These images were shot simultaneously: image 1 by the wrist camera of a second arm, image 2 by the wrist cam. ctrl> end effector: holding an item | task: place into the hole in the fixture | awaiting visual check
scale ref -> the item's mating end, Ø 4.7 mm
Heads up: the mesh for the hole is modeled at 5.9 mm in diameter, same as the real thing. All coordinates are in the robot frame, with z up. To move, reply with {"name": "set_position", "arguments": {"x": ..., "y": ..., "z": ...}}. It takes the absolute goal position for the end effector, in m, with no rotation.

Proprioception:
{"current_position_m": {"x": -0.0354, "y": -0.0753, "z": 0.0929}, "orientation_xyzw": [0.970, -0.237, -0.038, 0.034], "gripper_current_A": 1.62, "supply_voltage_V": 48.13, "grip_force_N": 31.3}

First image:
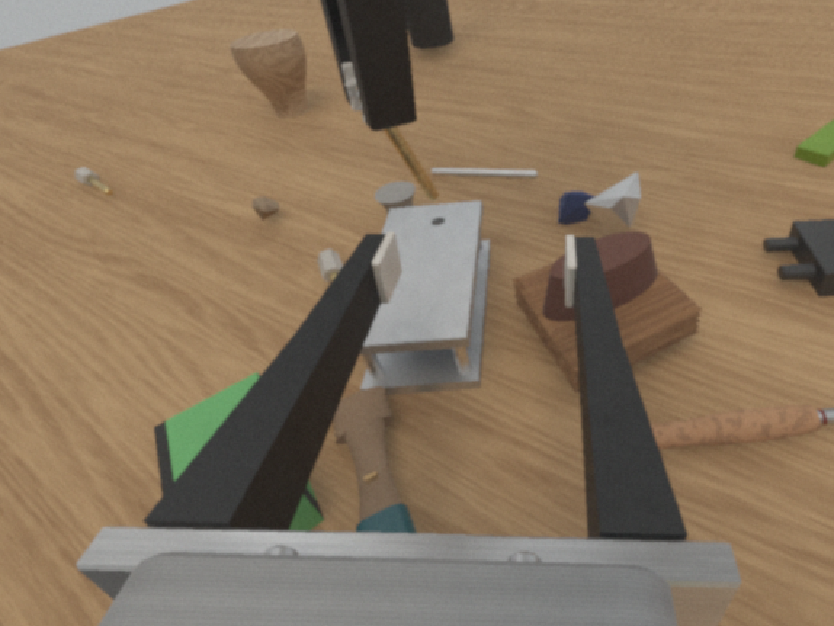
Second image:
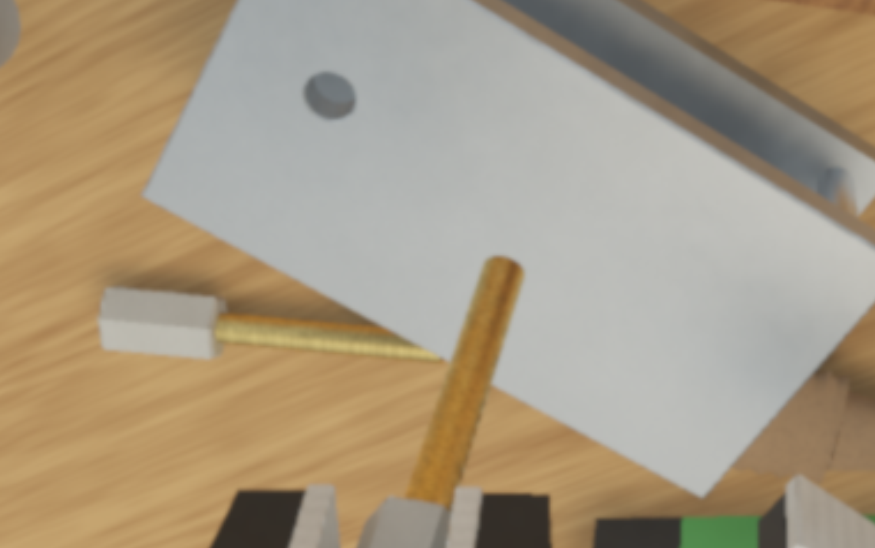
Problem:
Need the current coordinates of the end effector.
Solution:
{"x": -0.0354, "y": -0.0753, "z": 0.0929}
